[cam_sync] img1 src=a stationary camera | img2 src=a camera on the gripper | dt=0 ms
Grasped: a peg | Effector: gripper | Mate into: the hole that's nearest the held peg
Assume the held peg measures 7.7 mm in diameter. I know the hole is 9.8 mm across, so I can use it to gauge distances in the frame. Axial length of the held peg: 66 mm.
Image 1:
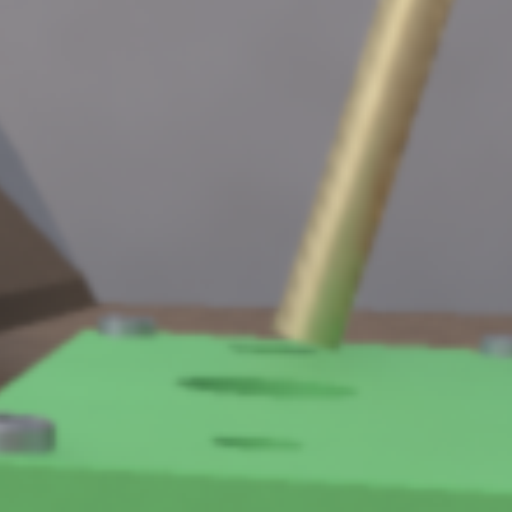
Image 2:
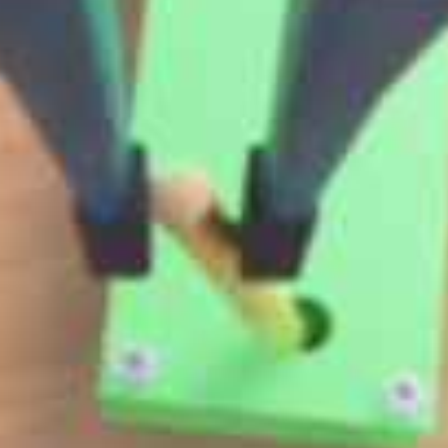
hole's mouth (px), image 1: (272, 350)
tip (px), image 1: (305, 340)
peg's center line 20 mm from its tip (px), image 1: (362, 164)
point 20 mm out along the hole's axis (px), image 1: (283, 164)
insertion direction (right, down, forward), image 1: [-0.05, 0.98, 0.17]
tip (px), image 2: (282, 334)
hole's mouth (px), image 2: (304, 324)
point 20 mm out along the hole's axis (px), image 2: (316, 292)
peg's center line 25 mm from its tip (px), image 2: (251, 293)
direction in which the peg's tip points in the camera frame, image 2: [0.29, 0.11, 0.95]
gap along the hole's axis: 1.1 mm
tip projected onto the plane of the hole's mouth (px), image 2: (282, 336)
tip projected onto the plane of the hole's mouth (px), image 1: (304, 350)

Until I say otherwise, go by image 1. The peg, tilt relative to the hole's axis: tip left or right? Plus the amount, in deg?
left, 14°

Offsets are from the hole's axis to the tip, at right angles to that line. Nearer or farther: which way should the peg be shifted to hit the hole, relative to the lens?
Nearer

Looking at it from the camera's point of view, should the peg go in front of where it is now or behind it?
front

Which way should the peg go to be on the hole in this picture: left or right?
left

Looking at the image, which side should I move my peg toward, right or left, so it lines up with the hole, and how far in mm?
Left, 3.5 mm

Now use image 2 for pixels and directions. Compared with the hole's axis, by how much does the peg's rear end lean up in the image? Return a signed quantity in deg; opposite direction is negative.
1

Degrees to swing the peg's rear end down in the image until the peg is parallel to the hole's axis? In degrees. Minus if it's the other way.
1
